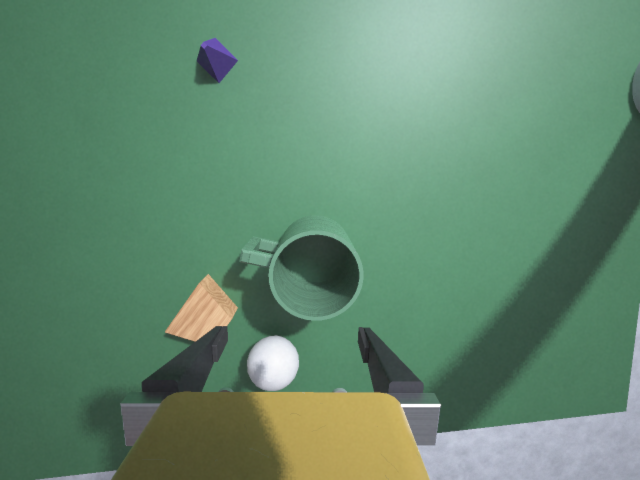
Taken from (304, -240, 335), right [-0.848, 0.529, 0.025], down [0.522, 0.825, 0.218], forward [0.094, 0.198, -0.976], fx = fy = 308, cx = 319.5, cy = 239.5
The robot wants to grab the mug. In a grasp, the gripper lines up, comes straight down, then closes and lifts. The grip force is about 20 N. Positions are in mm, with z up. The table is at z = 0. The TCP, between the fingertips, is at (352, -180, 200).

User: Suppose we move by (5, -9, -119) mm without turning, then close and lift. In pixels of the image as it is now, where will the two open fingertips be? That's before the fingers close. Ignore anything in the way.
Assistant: (253, 255) and (326, 257)

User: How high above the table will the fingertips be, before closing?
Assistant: 81 mm

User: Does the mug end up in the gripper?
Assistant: Yes
